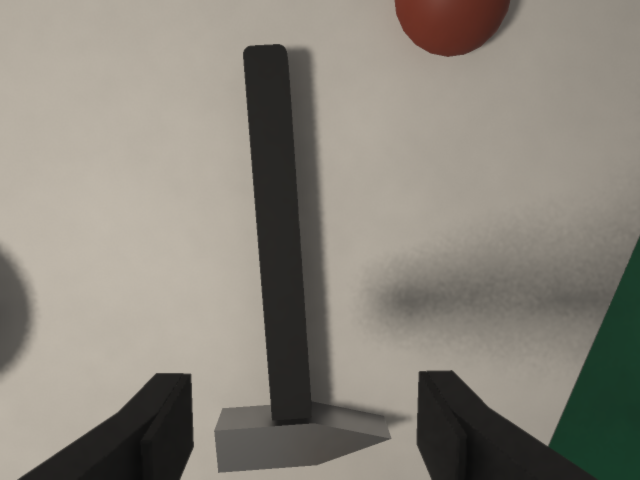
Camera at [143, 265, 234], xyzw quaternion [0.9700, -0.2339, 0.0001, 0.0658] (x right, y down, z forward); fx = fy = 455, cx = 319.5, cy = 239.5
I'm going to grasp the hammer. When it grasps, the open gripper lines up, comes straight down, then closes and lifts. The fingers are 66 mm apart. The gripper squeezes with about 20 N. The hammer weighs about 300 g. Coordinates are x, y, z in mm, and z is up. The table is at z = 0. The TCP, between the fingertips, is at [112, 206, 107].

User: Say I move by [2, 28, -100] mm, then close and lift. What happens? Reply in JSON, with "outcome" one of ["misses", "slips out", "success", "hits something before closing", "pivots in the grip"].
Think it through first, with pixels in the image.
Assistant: Open fingertips: [218, 263] and [349, 262]
Their height above the table: 7 mm
Way in: clear.
The fingers overlap it by 9 mm from their tips.
Width at the pads: 20 mm
Once gripped, the pads press on it head-on.
Weight: about 300 g
Center of mass: [286, 411], 77 mm horizontally from the middle of where it's gripped
The pads can hold that.
Answer: {"outcome": "success"}

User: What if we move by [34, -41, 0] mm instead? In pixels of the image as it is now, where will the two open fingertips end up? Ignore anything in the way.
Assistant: [359, 472] and [574, 469]

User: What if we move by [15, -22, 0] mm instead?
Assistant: [275, 450] and [493, 447]
